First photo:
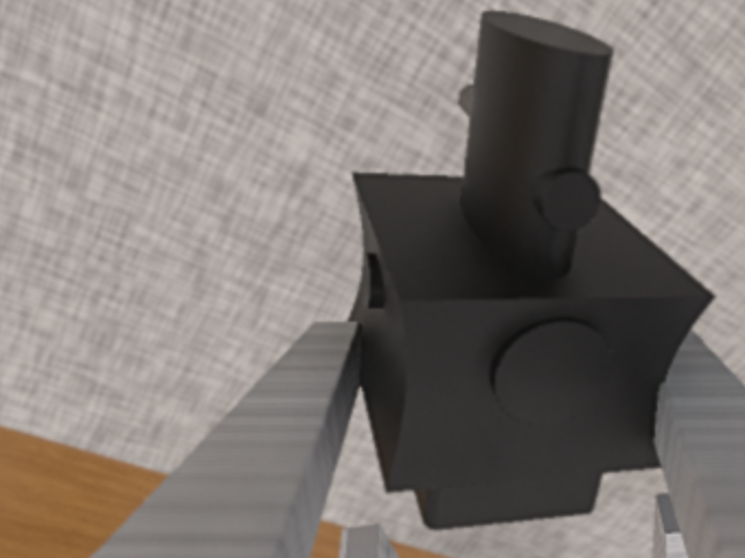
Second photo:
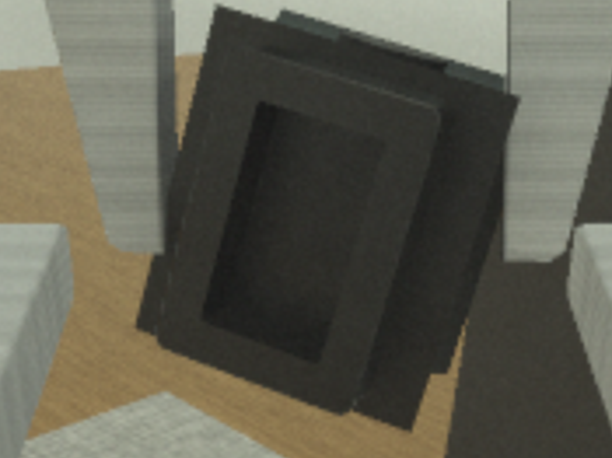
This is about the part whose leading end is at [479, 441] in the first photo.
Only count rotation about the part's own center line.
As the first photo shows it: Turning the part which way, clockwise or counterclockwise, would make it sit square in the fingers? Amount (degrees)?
clockwise, 17°
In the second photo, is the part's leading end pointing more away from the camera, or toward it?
toward
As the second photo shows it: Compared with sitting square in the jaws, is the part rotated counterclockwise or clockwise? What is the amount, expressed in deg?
clockwise, 17°
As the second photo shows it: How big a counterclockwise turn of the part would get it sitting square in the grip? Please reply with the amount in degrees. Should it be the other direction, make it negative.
17
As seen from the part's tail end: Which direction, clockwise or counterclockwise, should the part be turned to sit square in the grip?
clockwise
